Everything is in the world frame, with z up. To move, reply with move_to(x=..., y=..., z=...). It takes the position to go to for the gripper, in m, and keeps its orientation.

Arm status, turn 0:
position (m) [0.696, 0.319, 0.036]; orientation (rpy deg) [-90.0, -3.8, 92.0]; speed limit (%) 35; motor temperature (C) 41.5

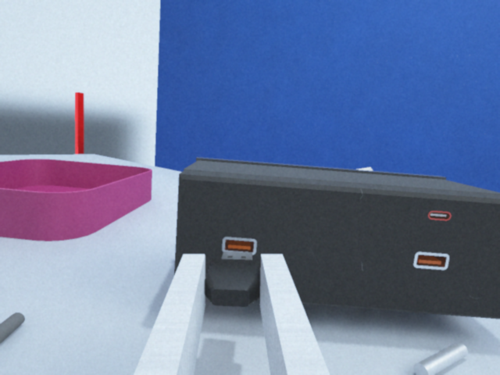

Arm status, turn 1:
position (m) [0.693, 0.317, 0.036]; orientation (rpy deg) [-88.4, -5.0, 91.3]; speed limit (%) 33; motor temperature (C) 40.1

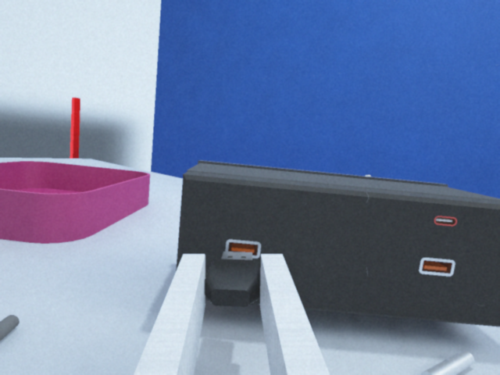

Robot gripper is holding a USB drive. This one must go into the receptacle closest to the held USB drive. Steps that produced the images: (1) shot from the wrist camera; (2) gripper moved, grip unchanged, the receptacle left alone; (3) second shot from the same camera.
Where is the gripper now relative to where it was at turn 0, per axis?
[-0.003, -0.002, 0.000]
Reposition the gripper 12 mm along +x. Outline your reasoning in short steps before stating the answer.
Now at [0.693, 0.317, 0.036]
Move by [0.012, 0.000, 0.000]
x: 0.693 + 0.012 = 0.705
y: 0.317 + 0.000 = 0.317
z: 0.036 + 0.000 = 0.036
Answer: move_to(x=0.705, y=0.317, z=0.036)
